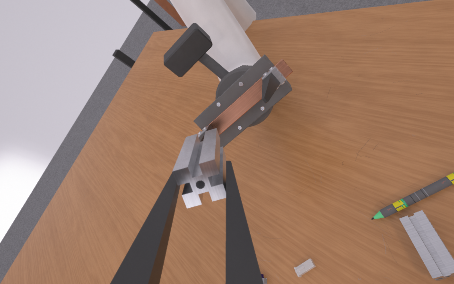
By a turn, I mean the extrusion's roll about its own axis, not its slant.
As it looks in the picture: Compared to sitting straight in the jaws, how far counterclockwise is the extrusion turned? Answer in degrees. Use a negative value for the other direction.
+16.8

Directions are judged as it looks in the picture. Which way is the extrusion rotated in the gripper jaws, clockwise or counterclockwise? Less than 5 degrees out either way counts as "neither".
Counterclockwise

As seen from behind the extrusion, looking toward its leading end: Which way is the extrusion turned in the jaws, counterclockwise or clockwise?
Counterclockwise

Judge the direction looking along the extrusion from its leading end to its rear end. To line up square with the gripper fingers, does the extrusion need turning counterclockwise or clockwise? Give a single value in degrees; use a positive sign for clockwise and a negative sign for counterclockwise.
-16.8

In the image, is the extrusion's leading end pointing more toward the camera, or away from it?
Away
